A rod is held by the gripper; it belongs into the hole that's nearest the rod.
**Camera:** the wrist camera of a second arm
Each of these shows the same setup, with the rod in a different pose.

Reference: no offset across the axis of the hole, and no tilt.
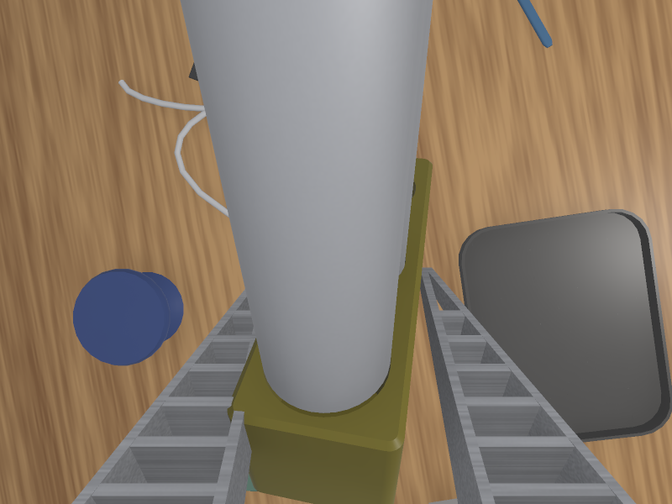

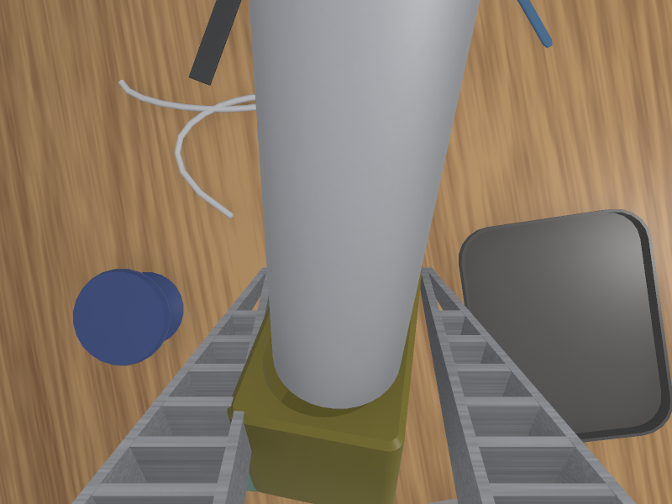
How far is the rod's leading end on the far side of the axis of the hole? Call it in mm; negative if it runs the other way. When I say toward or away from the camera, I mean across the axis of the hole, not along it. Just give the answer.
0
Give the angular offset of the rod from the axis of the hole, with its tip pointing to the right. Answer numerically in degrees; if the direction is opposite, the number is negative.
-4
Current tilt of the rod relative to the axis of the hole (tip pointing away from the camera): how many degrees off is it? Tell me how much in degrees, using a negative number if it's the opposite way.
-2
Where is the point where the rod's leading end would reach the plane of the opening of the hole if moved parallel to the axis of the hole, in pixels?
(337, 356)

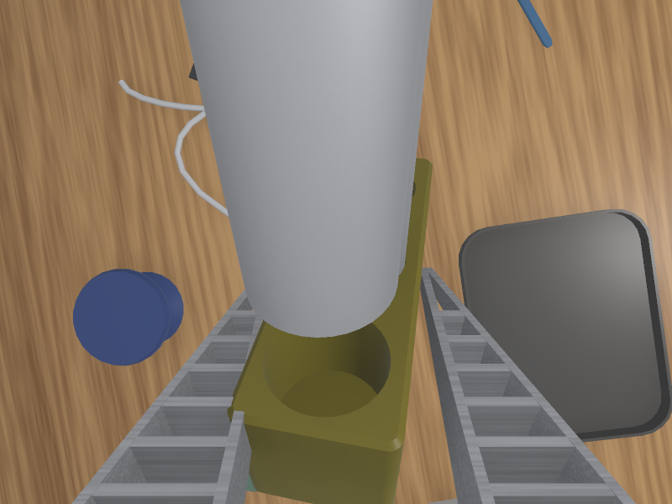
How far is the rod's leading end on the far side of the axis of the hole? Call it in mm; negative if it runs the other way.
0
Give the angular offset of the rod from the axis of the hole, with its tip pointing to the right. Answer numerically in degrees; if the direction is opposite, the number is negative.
0
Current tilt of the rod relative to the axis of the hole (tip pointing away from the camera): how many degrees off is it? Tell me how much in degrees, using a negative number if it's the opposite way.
0
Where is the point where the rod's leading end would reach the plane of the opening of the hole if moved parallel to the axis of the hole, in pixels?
(326, 357)

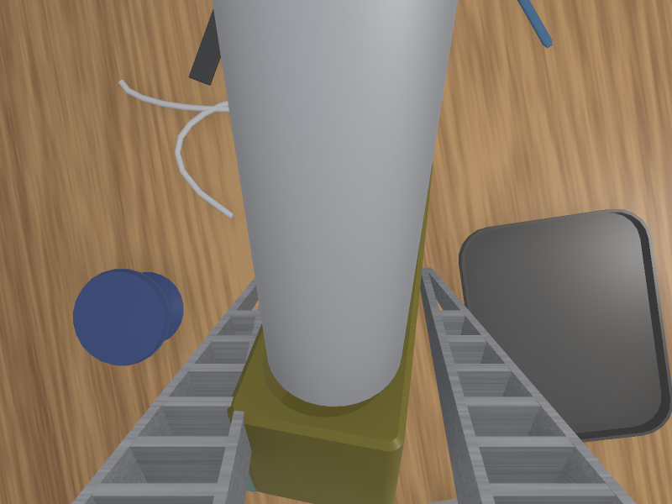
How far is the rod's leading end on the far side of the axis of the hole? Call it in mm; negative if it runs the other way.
-2
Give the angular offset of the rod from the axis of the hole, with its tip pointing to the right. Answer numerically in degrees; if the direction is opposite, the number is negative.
-2
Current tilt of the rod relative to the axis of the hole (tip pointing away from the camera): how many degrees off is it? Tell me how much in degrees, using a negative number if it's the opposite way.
-1
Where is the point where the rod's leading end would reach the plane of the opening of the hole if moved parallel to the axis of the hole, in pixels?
(335, 364)

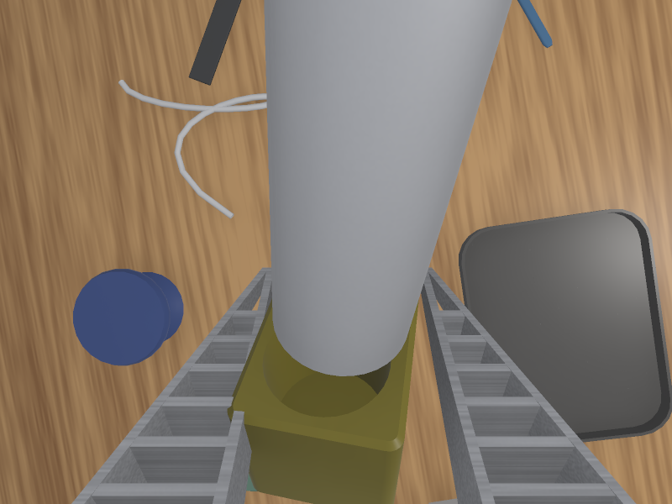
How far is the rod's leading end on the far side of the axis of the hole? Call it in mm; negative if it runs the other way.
2
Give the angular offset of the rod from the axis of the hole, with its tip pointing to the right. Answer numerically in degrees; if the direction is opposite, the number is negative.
-6
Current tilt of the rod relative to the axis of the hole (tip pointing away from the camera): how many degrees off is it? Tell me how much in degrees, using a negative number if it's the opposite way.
2
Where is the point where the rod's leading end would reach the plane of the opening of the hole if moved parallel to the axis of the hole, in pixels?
(342, 350)

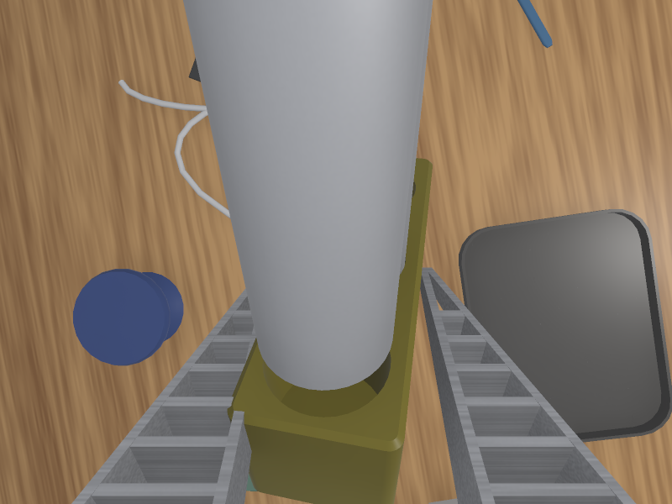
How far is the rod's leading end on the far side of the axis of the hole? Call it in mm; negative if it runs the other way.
0
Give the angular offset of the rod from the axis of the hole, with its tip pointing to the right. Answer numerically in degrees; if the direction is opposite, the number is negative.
0
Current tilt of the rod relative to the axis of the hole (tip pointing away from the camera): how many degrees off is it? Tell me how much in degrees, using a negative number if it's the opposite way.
0
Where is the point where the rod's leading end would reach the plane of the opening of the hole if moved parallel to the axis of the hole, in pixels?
(327, 357)
